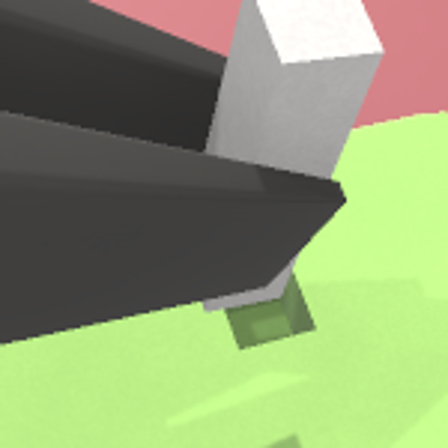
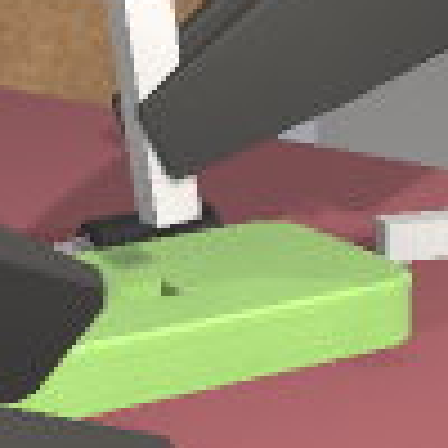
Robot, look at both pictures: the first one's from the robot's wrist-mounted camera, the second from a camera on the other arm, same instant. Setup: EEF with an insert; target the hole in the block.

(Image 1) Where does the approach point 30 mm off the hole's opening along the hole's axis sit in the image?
(288, 191)
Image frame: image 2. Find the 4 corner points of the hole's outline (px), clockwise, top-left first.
(114, 289), (160, 280), (183, 292), (136, 302)
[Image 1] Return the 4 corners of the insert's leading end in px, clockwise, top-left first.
(182, 244), (256, 231), (280, 297), (205, 312)
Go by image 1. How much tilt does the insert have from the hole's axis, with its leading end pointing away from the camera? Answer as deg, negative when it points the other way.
-2
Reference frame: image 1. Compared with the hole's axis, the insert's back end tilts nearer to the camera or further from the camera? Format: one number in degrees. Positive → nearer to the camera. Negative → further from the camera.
-2
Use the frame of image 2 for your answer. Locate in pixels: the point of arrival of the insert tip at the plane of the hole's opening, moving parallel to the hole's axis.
(172, 284)
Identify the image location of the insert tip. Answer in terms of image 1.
(231, 270)
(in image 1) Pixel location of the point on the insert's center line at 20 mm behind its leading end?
(259, 185)
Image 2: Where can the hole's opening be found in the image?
(148, 290)
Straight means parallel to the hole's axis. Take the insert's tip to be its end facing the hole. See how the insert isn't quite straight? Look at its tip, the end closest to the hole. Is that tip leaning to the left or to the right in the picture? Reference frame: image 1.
Left
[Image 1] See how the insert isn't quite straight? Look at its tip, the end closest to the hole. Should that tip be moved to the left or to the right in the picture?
Right
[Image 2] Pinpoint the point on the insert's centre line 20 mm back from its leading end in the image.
(156, 128)
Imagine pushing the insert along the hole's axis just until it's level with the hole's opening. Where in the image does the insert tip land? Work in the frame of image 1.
(223, 323)
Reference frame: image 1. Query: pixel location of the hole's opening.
(264, 304)
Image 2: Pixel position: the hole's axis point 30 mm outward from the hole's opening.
(140, 157)
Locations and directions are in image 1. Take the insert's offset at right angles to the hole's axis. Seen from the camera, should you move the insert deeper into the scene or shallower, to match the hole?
Deeper
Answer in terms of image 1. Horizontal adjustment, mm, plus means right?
5 mm
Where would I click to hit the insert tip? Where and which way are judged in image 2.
(169, 217)
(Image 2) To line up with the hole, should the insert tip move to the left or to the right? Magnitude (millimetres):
6 mm left
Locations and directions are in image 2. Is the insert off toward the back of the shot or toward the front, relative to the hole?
Toward the back
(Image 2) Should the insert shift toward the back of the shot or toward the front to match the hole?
Toward the front
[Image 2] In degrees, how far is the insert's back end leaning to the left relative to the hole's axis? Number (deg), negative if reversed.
+5
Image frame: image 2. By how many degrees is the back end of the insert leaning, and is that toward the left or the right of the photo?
5°, toward the left.
